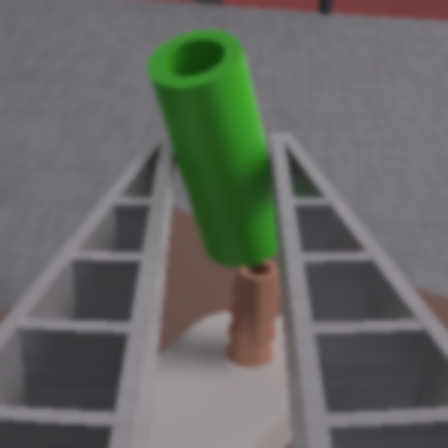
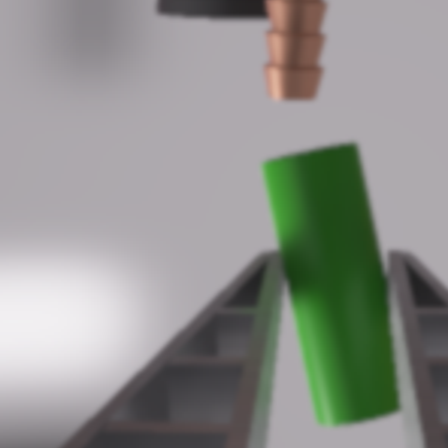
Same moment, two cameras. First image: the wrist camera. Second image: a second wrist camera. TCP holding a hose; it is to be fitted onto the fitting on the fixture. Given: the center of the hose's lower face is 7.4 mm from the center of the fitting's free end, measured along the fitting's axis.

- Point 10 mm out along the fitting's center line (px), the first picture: [263, 219]
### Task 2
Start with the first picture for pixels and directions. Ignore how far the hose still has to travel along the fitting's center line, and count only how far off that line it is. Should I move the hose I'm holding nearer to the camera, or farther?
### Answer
I should move it farther.
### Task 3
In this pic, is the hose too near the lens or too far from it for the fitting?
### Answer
Too near
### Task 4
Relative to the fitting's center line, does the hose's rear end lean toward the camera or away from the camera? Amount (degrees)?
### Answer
Toward, 15.0 deg
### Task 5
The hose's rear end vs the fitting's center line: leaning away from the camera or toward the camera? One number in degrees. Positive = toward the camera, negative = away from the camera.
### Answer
+15.0
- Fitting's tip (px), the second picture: [292, 97]
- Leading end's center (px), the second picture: [309, 152]
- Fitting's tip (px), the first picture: [258, 268]
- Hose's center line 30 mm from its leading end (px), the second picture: [353, 359]
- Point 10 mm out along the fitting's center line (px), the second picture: [288, 165]
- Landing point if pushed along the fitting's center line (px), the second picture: [312, 100]
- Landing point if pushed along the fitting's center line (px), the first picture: [241, 275]
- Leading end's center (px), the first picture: [245, 238]
